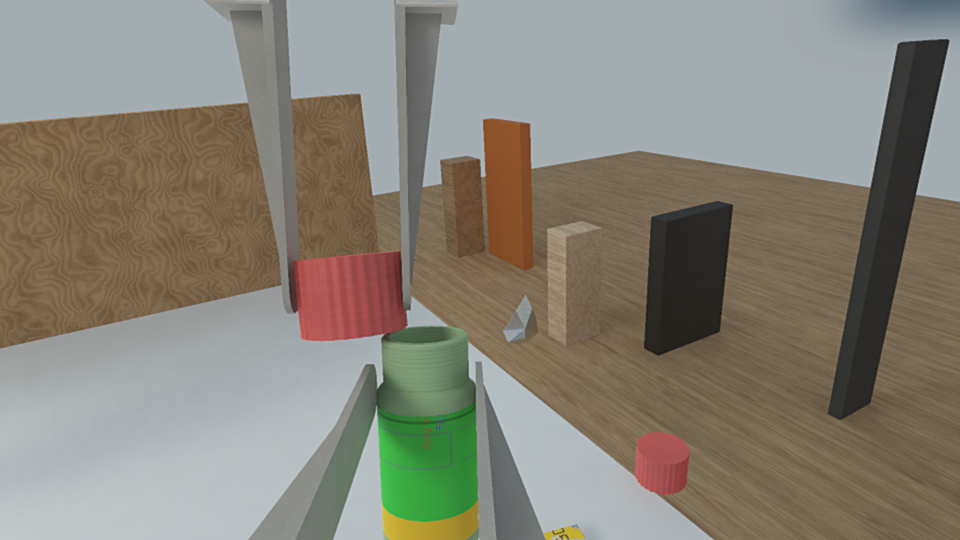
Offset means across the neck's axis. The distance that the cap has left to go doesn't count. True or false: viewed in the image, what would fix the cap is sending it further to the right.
True
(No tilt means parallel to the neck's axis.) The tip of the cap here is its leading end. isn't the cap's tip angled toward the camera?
yes
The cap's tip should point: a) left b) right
a
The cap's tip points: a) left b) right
b
